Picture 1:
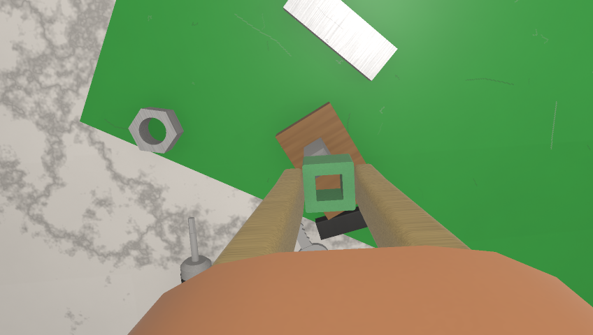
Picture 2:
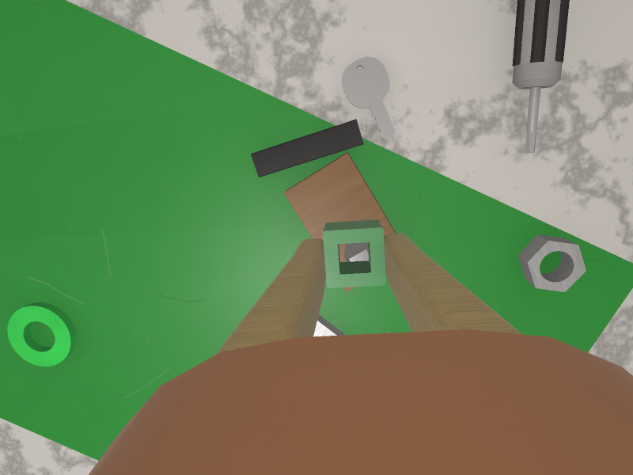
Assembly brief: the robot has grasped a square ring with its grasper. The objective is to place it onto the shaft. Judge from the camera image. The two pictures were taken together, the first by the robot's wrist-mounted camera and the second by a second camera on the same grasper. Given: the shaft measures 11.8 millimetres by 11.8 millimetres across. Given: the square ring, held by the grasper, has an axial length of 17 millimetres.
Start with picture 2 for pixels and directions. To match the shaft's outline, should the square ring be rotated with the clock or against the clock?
against

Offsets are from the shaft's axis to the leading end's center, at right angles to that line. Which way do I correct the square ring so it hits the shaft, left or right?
right

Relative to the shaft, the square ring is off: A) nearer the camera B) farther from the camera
A

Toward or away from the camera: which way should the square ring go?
Away from the camera

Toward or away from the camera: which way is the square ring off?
Toward the camera
